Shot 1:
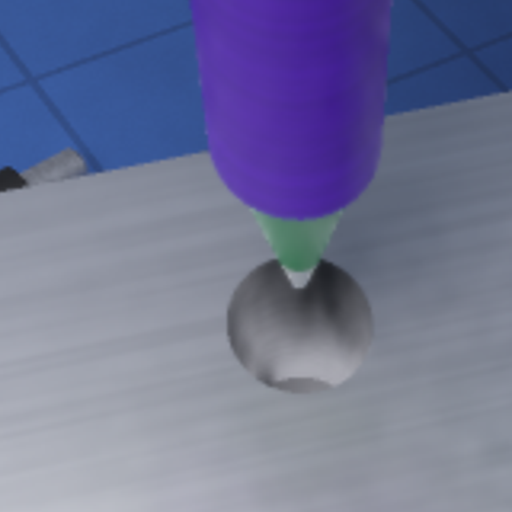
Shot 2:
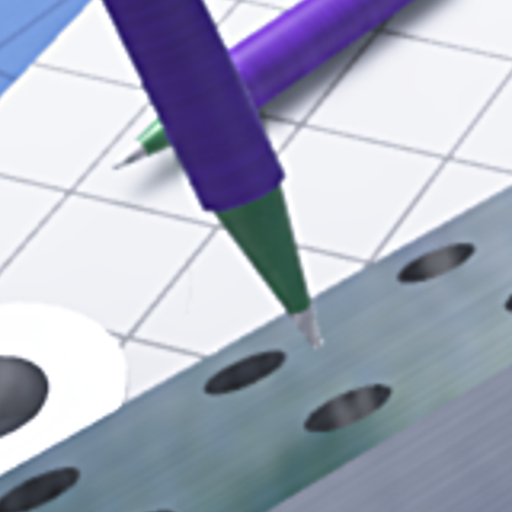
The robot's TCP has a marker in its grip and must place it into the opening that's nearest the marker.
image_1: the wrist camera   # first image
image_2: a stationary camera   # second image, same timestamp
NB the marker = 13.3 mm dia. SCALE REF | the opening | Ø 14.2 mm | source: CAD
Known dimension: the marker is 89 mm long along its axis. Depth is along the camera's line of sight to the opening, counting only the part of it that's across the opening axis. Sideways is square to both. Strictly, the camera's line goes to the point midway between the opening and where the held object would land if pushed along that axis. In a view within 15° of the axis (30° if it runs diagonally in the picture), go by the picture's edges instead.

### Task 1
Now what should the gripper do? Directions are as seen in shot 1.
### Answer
It's lined up and straight, so guide it straight in.
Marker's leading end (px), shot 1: (299, 281)
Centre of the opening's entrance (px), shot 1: (300, 323)
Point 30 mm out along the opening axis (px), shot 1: (296, 180)
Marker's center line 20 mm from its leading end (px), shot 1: (296, 180)
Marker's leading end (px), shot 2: (317, 346)
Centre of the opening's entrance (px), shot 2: (347, 408)
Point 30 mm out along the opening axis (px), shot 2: (266, 238)
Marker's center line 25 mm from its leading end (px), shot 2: (249, 202)
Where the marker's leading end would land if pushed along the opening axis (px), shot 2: (347, 407)
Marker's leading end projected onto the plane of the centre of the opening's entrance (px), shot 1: (300, 328)
